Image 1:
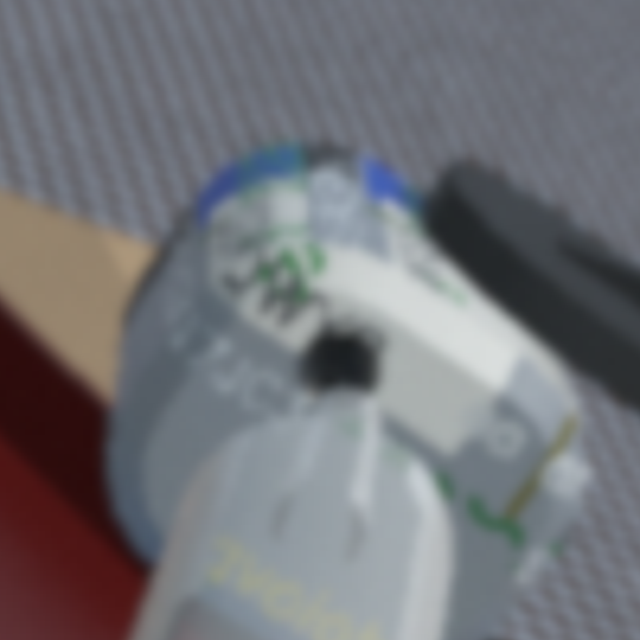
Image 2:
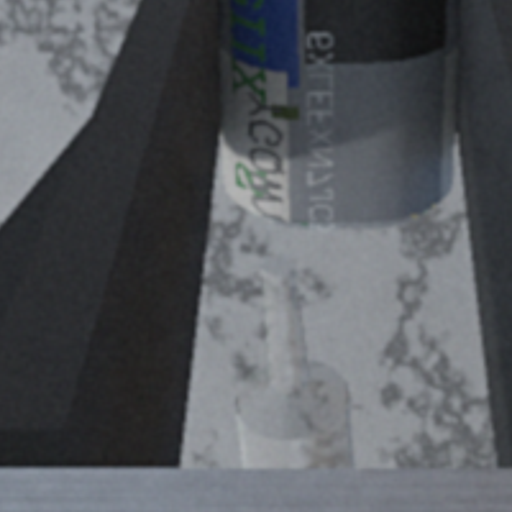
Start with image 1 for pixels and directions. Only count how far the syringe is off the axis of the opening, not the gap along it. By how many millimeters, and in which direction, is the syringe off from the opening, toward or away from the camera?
1.8 mm toward the camera

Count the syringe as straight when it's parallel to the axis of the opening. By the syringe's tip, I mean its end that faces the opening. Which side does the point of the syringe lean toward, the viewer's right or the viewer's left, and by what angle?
The viewer's right, 6°

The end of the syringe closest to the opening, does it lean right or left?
It leans right.
